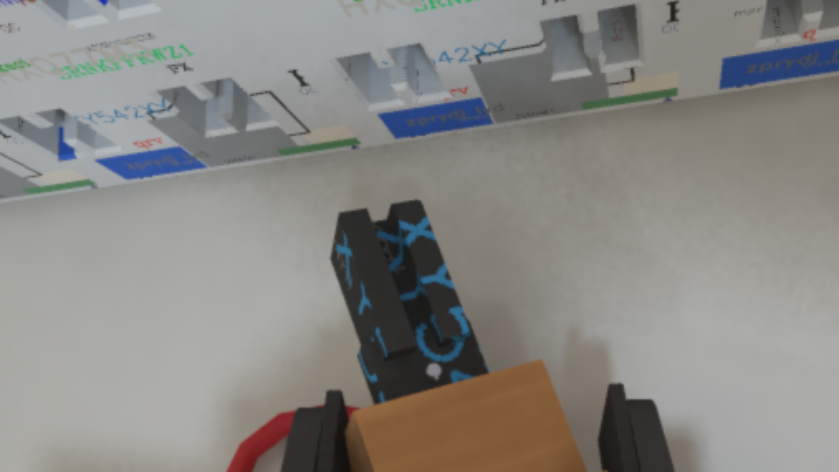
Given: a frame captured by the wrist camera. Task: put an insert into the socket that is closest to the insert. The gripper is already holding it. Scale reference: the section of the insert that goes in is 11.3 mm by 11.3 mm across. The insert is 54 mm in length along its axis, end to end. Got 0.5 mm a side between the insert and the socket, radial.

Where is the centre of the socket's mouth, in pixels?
(393, 79)
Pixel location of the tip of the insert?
(373, 227)
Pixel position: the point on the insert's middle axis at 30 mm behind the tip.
(448, 431)
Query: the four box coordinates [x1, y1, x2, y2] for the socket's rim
[338, 46, 444, 107]
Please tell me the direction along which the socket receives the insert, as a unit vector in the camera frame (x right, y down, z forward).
[-0.04, -0.99, 0.13]
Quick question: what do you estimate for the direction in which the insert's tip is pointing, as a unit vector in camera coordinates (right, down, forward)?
[-0.35, -0.92, 0.18]
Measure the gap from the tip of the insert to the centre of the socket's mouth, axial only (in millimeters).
22.7 mm
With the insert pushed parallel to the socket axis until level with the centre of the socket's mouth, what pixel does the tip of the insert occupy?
(371, 71)
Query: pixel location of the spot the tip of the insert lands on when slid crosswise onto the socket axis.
(395, 232)
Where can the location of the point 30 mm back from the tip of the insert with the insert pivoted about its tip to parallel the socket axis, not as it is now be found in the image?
(376, 447)
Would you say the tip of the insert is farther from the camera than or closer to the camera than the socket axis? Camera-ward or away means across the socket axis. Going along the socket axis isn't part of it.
Closer
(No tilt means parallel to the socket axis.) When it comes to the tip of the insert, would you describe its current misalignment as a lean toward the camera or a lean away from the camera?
Away
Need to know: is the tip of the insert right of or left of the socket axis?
Left
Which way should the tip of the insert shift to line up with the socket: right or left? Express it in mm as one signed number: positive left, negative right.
-3.1
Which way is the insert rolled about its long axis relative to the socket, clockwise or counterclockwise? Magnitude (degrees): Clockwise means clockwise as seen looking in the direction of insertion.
Clockwise, 32 deg
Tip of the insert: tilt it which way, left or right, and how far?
18° to the right
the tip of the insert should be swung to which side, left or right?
right
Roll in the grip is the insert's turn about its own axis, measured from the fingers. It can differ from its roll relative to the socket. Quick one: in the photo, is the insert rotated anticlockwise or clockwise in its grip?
It's rotated clockwise in its grip.
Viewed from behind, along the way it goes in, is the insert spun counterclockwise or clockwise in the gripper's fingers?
clockwise
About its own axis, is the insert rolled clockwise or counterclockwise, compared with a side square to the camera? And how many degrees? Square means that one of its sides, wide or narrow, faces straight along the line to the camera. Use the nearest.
Clockwise, 18 deg
